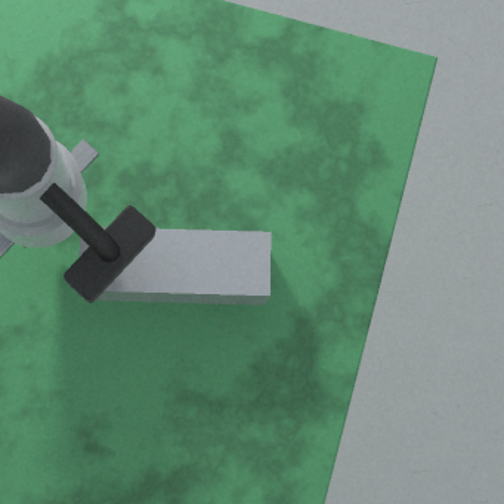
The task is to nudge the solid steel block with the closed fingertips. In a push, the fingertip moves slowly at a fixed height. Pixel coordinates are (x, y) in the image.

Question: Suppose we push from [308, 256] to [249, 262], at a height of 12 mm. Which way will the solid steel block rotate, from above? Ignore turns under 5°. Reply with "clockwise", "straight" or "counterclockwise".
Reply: straight
